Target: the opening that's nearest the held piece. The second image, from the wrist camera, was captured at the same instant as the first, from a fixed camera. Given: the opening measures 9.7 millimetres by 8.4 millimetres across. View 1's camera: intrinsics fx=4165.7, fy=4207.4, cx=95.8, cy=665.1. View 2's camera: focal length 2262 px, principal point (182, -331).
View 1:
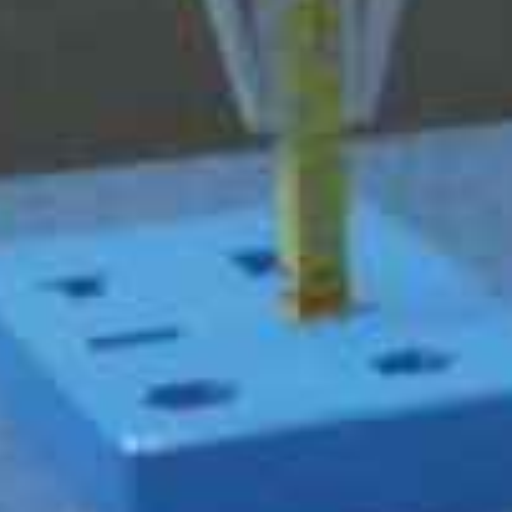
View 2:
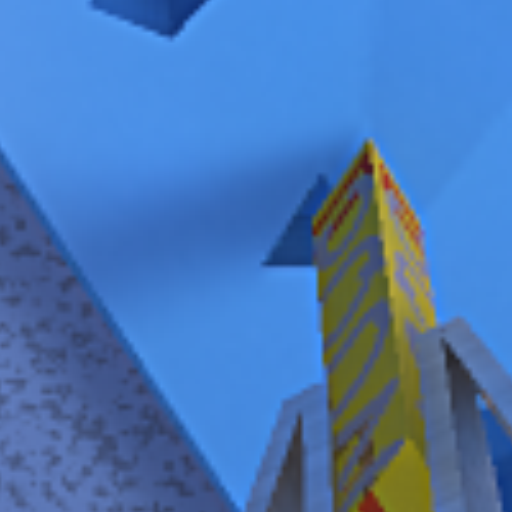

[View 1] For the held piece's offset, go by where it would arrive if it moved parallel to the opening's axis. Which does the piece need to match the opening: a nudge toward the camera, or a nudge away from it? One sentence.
It needs a nudge away from the camera.

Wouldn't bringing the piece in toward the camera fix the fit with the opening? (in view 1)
No

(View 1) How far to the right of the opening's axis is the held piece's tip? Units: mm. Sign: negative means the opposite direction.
-4.6

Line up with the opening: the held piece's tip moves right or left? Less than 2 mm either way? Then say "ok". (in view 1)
right

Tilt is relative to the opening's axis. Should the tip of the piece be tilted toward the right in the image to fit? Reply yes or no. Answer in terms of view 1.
yes

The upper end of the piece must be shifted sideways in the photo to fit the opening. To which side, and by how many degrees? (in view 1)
Left, 2°

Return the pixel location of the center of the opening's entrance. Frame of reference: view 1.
(346, 308)

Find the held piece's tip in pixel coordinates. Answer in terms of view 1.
(310, 314)

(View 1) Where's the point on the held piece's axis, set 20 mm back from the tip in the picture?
(305, 155)

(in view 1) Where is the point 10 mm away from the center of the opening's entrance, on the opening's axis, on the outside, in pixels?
(341, 229)

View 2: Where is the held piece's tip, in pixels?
(367, 193)

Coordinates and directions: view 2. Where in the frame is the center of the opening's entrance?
(321, 237)

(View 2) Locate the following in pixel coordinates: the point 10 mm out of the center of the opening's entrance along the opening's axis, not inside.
(331, 302)

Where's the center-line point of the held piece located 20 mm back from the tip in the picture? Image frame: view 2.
(384, 330)

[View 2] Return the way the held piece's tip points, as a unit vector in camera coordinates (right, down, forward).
[0.01, -0.28, 0.96]

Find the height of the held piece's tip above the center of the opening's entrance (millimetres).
0.3

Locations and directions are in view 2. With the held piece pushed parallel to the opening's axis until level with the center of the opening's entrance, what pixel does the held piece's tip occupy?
(366, 191)

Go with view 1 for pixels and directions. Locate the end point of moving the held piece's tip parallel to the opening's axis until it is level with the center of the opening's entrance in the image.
(310, 317)

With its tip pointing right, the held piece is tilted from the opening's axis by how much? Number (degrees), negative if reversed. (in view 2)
2

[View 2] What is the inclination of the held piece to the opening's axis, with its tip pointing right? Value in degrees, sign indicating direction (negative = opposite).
2
